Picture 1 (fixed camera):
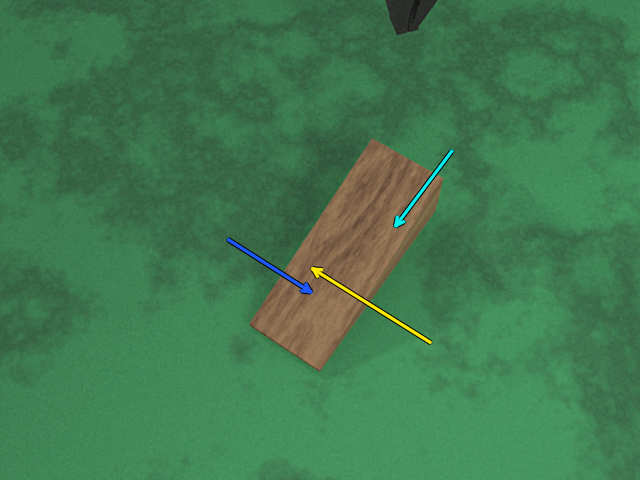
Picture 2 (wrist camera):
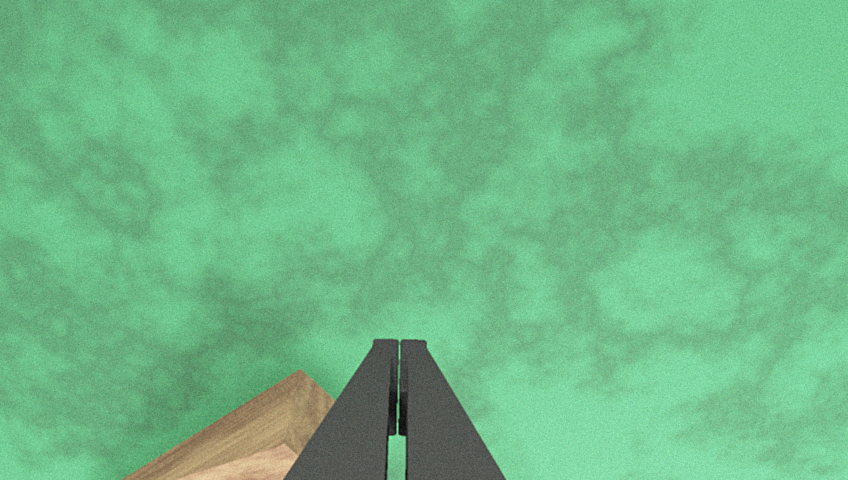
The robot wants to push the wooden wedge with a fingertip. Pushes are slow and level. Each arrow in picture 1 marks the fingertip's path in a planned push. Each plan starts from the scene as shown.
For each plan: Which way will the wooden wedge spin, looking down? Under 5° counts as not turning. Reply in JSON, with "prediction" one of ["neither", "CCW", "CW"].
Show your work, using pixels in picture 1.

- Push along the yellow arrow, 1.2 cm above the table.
Center of mass: [363, 234]
Path: [430, 342] to [312, 268]
Looking along the push, its line passes 3.2 cm left of the center of mass.
Pushing on the left turns it clockwise.
Answer: {"prediction": "CW"}

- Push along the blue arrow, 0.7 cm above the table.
Center of mass: [363, 234]
Path: [228, 239] to [310, 291]
Looking along the push, its line passes 4.2 cm right of the center of mass.
Pushing on the right turns it counterclockwise.
Answer: {"prediction": "CCW"}
